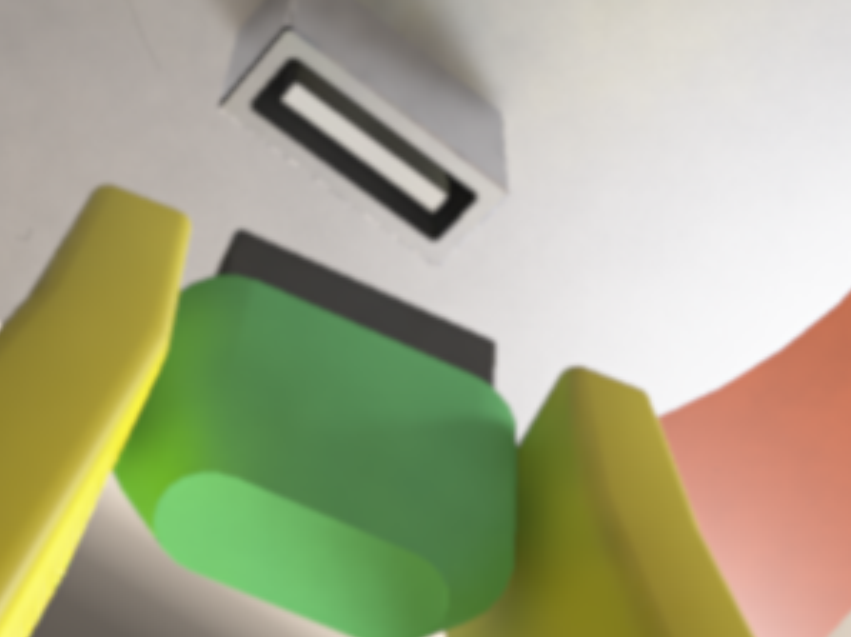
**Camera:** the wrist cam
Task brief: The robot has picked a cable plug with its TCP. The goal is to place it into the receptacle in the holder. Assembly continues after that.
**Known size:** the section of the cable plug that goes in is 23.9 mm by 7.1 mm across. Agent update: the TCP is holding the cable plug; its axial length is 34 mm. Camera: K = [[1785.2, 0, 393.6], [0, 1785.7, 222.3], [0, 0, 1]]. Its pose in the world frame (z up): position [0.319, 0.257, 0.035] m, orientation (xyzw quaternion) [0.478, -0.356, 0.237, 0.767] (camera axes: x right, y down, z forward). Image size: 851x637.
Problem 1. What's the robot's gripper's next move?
Tilt the cable plug's tail end 4° to the right and 3° away from the viewer, pivoting on its leading end. Turn it 15° clockwise, as seen from its tail end. Then guide it straight in.
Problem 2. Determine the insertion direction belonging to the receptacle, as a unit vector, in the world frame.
[0.07, -1.00, 0.00]
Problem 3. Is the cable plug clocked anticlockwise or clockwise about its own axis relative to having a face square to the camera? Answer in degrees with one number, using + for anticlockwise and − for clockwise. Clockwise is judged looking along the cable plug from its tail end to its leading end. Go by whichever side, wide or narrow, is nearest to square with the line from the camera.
-14
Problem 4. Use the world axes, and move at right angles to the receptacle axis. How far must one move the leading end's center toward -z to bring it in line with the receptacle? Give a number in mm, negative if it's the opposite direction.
0
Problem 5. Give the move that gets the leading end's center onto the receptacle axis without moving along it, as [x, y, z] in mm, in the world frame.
[0.0, 0.0, 0.0]
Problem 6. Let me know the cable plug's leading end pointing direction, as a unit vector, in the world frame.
[0.07, -0.99, 0.08]
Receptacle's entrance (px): (365, 151)
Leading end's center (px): (352, 316)
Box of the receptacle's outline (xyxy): [245, 52, 482, 245]
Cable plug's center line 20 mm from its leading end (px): (325, 447)
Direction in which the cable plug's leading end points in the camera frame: [0.08, -0.43, 0.90]
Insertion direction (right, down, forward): [0.02, -0.48, 0.88]
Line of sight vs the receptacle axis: 26°
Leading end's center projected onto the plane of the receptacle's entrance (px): (365, 151)
